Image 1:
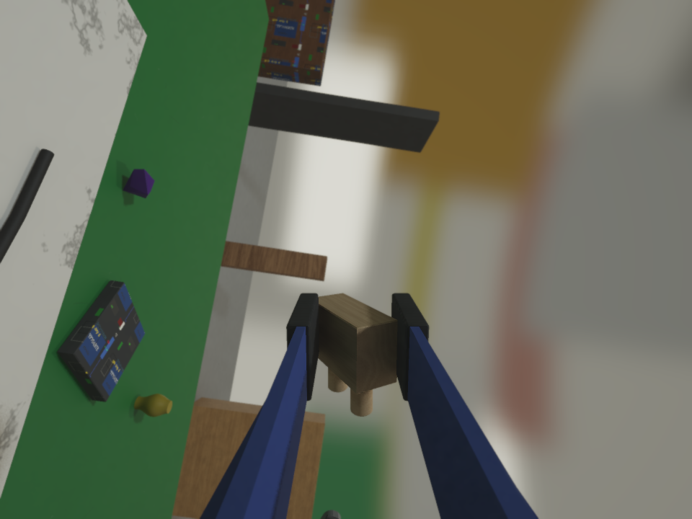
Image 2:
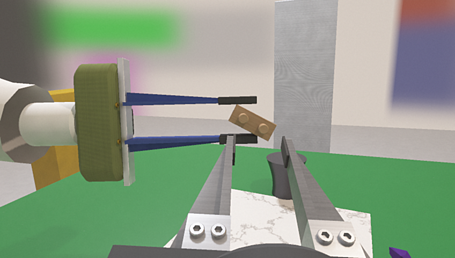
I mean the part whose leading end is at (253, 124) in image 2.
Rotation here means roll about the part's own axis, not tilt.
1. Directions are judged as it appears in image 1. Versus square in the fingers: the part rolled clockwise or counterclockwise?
Counterclockwise
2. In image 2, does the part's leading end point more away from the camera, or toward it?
Toward
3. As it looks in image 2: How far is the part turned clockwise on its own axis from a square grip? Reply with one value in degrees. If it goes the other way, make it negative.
29
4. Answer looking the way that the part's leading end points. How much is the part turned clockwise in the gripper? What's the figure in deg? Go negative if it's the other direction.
-29
